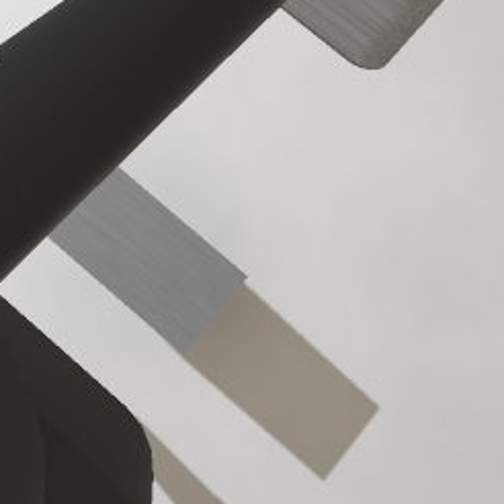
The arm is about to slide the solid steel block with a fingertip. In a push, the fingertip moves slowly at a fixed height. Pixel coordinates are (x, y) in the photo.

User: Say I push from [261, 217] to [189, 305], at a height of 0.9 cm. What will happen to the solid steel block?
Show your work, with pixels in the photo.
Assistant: In the photo, it goes mostly down.
The center of mass is at [142, 251].
The push's line passes right of the center of mass.
Pushing down, right of the center of mass, turns it clockwise.
Answer: It slides, and turns clockwise by about 35° (seen from above).
